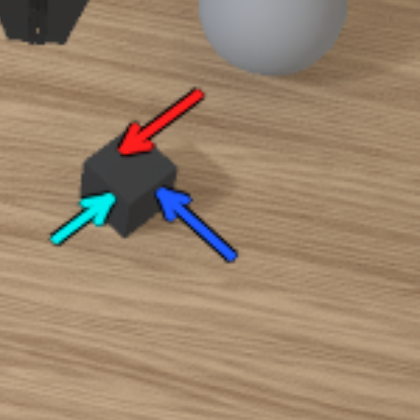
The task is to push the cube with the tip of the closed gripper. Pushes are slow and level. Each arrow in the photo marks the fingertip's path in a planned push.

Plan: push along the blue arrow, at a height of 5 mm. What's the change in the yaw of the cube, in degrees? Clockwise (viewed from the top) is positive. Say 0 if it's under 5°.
-26
